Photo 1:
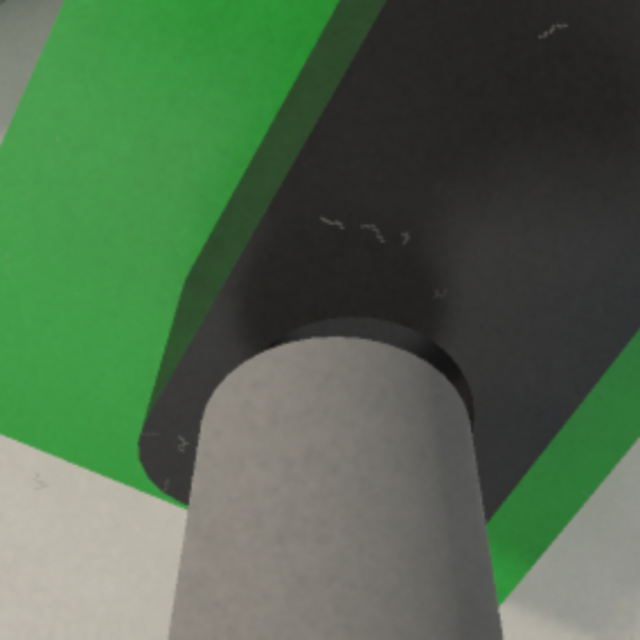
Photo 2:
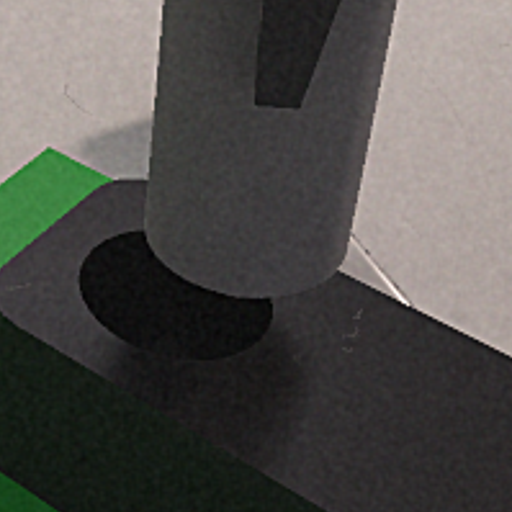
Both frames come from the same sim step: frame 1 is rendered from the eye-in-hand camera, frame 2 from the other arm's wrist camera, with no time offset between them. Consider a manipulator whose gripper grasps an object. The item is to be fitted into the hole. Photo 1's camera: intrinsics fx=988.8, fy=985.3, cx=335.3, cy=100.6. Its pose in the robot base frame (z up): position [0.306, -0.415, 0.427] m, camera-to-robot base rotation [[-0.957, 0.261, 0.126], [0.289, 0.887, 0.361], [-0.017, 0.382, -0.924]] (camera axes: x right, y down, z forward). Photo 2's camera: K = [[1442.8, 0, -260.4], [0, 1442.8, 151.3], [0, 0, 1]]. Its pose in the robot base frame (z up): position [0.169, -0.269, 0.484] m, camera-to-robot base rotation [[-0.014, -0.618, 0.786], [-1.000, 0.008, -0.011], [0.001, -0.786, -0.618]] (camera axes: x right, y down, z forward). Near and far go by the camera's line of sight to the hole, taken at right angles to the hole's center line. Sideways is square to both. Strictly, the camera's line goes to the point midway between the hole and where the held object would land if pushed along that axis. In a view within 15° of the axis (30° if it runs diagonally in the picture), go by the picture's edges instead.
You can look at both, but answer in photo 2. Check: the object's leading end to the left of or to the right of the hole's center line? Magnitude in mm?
7.5 mm right

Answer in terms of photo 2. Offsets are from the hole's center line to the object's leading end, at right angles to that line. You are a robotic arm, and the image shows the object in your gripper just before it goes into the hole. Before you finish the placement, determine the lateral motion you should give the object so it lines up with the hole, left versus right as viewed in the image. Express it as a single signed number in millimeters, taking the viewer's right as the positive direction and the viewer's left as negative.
-7.5 mm

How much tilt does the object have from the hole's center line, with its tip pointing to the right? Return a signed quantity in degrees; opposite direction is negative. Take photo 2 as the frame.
6

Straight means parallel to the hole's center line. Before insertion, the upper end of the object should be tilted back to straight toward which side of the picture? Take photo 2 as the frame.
Right
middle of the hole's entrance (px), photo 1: (354, 417)
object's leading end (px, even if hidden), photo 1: (335, 425)
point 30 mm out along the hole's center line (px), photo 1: (354, 637)
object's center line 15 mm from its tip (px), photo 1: (335, 546)
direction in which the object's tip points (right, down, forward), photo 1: [0.00, -0.48, 0.88]
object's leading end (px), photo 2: (242, 241)
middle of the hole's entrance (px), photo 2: (174, 291)
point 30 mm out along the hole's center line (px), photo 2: (214, 136)
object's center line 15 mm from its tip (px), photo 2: (254, 161)
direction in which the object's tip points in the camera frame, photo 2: [0.10, 0.79, 0.60]
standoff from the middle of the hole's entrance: 10.5 mm
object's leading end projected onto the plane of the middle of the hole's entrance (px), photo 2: (228, 292)
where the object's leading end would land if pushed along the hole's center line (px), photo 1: (337, 363)
